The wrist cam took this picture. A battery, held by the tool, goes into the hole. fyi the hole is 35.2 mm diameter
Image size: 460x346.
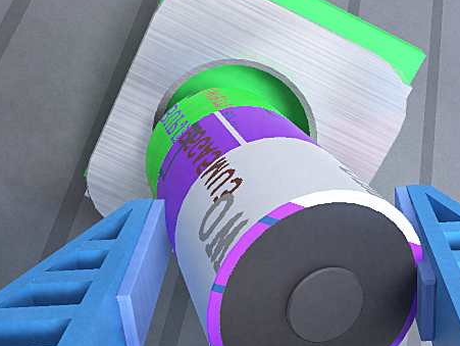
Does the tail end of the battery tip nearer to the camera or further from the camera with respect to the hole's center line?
Nearer
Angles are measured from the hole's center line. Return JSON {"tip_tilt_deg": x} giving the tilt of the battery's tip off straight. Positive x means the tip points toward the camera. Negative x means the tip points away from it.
{"tip_tilt_deg": -7.3}
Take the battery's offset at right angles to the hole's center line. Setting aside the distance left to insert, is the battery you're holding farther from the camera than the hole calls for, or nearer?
Farther
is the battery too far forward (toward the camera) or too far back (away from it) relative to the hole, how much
too far back, 2.7 mm
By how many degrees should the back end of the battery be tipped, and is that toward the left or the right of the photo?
18.9°, toward the left.
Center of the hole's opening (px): (235, 139)
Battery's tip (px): (219, 158)
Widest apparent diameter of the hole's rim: 150 px
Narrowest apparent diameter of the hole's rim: 140 px
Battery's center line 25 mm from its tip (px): (251, 201)
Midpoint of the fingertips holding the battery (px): (281, 218)
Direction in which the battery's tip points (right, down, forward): [-0.35, -0.25, 0.90]
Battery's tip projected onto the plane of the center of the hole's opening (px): (223, 147)
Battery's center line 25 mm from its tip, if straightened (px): (204, 207)
